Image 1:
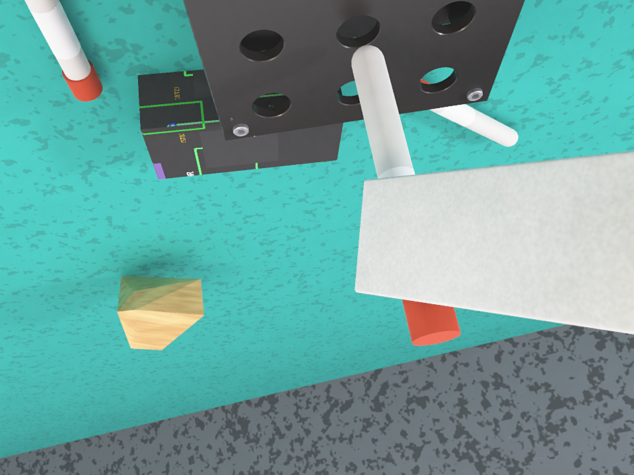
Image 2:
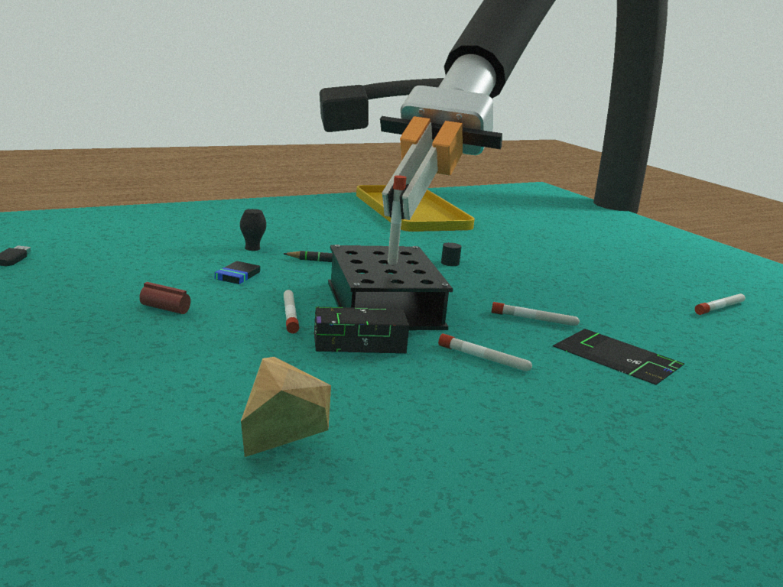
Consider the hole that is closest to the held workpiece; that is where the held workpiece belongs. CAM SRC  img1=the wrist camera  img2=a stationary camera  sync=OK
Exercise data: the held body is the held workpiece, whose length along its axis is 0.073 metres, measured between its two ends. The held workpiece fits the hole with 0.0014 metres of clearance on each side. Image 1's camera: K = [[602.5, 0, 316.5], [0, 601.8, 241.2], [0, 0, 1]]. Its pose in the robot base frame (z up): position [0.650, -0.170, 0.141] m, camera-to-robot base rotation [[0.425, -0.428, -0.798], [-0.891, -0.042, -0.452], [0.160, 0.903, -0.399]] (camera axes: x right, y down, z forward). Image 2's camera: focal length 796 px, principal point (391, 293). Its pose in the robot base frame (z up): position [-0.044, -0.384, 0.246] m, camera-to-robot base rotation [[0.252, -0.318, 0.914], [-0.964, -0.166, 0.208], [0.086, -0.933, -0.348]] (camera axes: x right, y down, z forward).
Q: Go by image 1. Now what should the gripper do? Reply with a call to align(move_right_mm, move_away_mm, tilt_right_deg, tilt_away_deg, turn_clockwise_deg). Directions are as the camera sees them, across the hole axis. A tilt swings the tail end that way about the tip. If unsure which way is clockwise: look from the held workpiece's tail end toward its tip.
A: align(-0.5, -0.5, 0, 0, 0)
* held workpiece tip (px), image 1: (364, 49)
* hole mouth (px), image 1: (358, 32)
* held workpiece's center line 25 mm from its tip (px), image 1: (385, 134)
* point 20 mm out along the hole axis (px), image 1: (374, 97)
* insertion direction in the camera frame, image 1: [-0.16, -0.90, 0.40]
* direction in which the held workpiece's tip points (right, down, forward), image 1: [-0.16, -0.90, 0.40]
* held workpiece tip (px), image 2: (392, 265)
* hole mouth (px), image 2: (390, 271)
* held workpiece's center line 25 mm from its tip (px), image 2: (394, 236)
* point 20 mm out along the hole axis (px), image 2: (392, 248)
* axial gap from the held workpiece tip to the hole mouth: 5.3 mm
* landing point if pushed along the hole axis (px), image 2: (391, 271)
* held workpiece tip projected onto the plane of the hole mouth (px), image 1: (360, 33)

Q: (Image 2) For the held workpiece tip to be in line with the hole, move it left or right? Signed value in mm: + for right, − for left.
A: -0.7

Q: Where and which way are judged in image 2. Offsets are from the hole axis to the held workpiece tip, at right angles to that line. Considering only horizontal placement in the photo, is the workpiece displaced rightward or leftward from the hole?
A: It's displaced rightward.
